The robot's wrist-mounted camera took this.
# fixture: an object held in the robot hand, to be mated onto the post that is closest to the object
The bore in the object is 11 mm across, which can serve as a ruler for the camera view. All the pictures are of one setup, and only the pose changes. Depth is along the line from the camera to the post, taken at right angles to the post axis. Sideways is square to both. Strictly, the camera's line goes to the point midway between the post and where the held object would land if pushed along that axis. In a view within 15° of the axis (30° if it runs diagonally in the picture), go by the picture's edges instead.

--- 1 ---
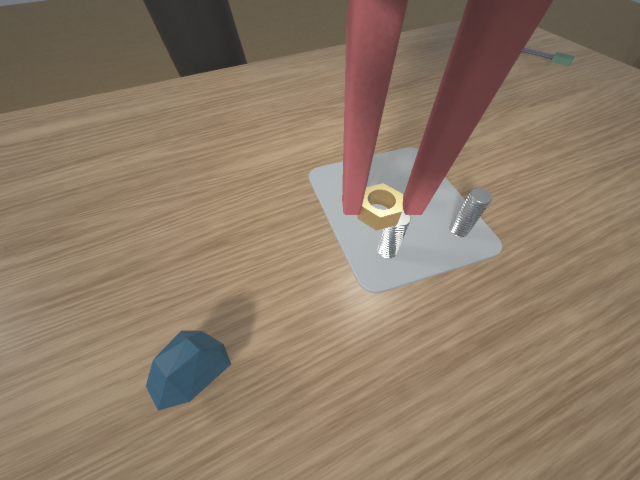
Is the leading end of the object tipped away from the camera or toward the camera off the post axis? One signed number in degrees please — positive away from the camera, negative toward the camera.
0
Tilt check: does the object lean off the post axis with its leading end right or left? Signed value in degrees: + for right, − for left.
0

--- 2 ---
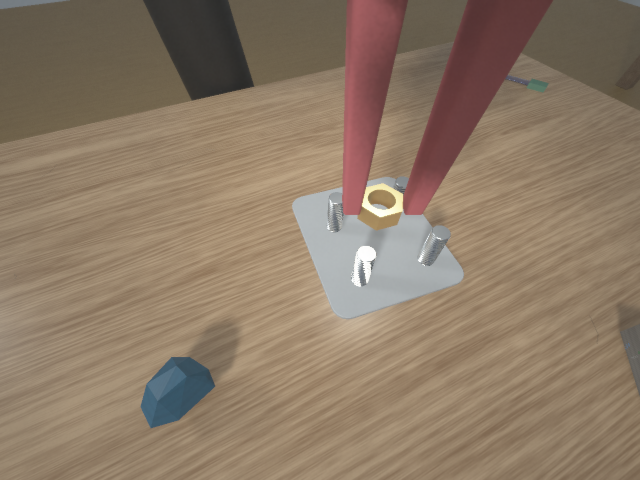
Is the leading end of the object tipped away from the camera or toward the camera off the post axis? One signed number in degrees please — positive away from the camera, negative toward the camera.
0
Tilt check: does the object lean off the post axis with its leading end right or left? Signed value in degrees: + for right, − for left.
0

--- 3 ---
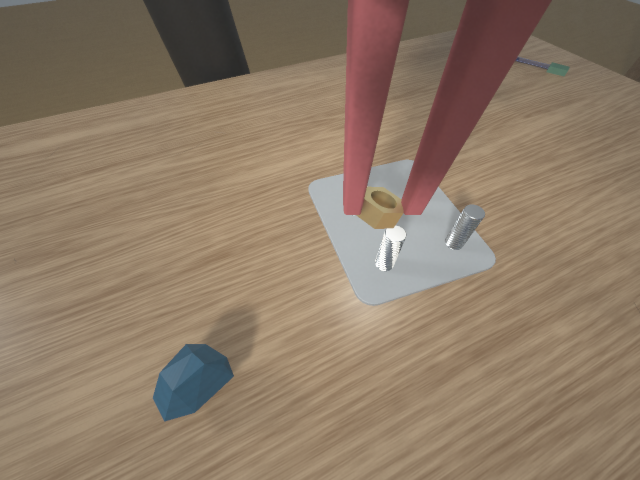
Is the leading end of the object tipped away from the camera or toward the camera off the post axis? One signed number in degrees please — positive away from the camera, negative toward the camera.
-15
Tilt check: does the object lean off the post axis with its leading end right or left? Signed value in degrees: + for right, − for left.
-12

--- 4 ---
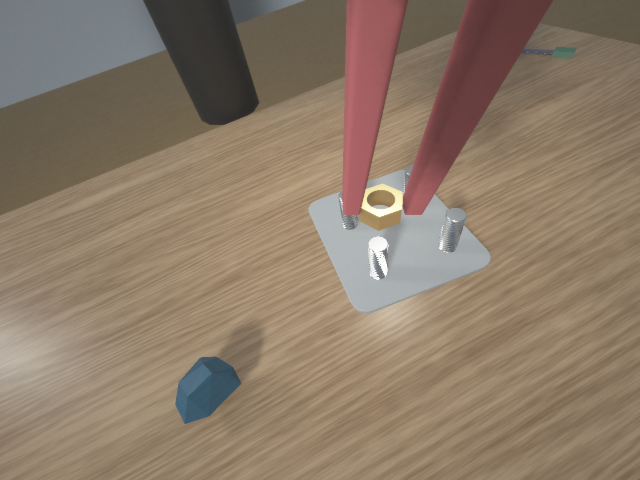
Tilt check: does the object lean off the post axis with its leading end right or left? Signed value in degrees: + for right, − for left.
-2

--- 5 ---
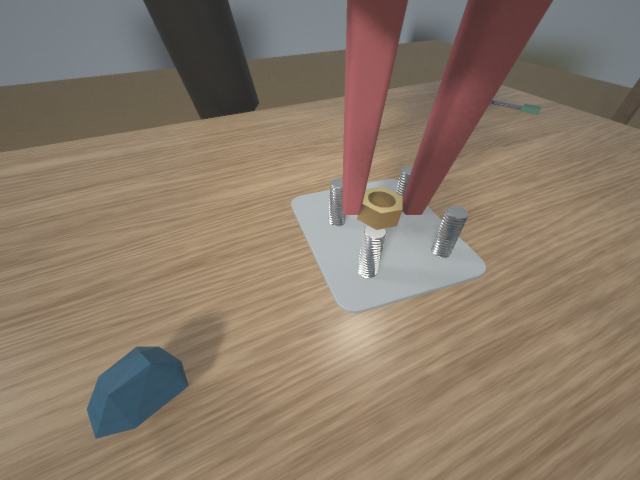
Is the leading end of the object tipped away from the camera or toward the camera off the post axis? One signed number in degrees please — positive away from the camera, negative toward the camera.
-1
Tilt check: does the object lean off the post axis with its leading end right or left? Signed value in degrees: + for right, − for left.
-3

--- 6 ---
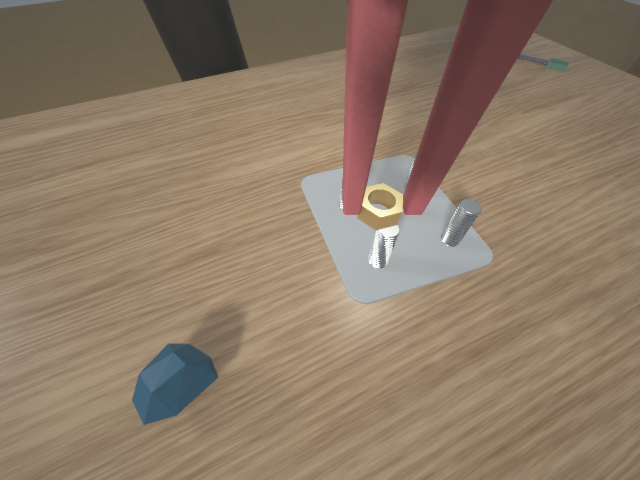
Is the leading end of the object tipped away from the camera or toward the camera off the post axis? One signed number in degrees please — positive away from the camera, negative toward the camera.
0
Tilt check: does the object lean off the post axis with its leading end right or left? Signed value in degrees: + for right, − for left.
-2

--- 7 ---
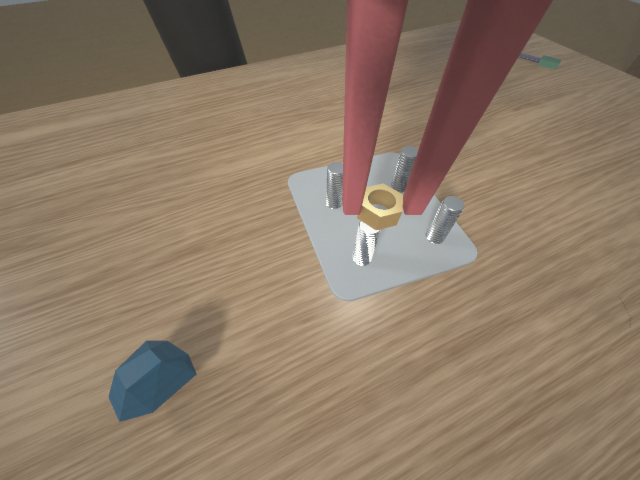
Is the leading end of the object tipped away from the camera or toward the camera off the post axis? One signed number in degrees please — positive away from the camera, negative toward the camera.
-1
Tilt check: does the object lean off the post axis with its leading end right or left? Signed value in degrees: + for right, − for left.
-2

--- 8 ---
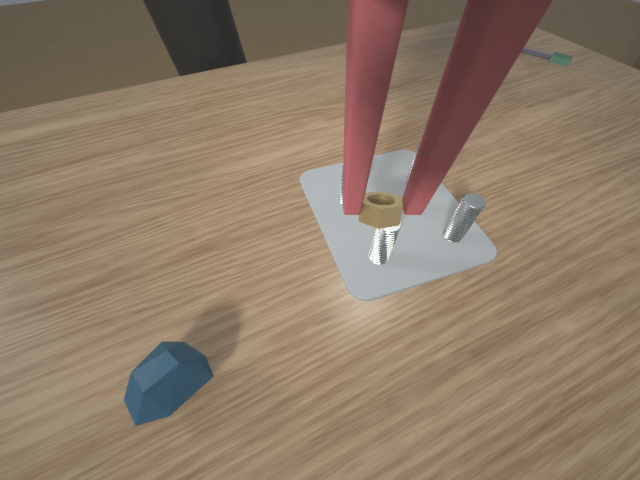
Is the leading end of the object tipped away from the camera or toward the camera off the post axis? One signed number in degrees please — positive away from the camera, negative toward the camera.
-21
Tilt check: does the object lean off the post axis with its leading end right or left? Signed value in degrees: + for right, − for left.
8
